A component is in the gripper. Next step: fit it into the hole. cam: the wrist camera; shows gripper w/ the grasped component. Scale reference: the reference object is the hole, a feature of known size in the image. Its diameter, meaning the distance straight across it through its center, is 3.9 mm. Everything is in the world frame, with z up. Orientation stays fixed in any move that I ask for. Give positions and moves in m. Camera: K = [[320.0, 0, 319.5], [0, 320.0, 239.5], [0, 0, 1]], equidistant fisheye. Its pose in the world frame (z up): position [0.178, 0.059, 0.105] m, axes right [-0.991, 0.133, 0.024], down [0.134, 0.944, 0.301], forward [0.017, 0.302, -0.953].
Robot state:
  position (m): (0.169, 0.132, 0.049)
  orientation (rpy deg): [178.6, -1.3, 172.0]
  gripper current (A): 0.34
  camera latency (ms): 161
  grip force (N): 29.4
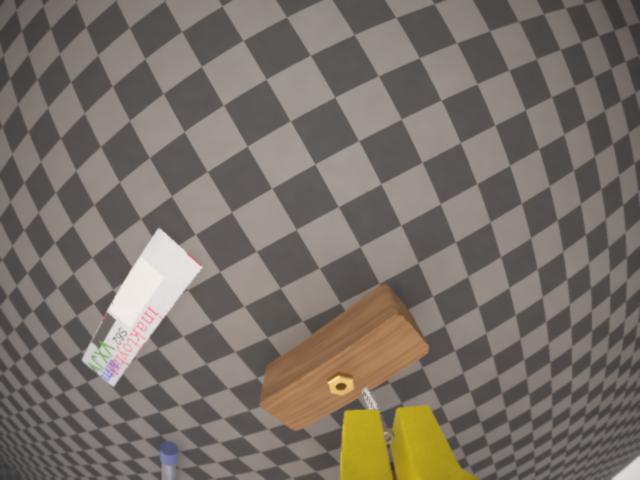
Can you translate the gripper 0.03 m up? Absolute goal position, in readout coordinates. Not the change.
(0.169, 0.132, 0.079)

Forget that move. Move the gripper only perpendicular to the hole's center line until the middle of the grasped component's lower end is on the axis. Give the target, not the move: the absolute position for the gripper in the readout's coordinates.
(0.177, 0.130, 0.049)
